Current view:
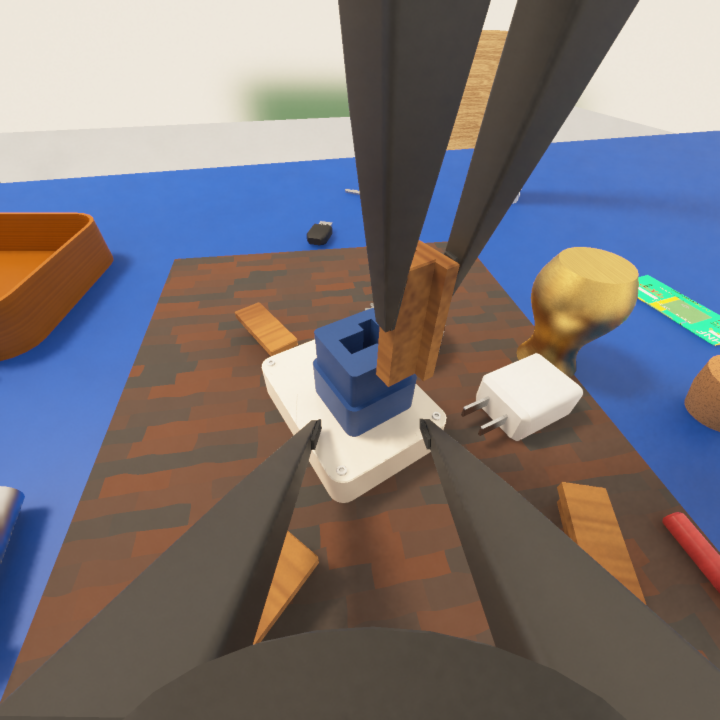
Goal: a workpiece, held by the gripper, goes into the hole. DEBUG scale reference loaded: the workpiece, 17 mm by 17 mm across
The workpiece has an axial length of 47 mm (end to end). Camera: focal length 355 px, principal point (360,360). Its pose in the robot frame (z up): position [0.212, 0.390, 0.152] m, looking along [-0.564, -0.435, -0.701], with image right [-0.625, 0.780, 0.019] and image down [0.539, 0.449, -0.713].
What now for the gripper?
Shift the workpiece 15 mm to the left and 17 mm further from the camera. Then slide it straight in.
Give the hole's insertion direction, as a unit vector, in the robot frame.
[0.00, 0.00, -1.00]
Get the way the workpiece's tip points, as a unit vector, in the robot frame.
[0.00, 0.00, -1.00]
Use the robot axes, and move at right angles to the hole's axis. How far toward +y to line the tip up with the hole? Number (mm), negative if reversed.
-22
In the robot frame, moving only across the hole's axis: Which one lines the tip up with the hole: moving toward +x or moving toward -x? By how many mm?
-x, 7 mm
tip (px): (400,372)
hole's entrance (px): (365,338)
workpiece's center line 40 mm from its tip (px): (413,279)
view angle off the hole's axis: 48.9°
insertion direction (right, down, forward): [-0.02, 0.71, 0.70]
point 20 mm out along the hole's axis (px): (366,298)
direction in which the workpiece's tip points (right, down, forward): [-0.02, 0.71, 0.70]
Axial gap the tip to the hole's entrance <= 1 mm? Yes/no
yes
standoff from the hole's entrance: 0 mm
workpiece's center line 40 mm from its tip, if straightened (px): (413,279)
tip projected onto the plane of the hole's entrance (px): (400,372)
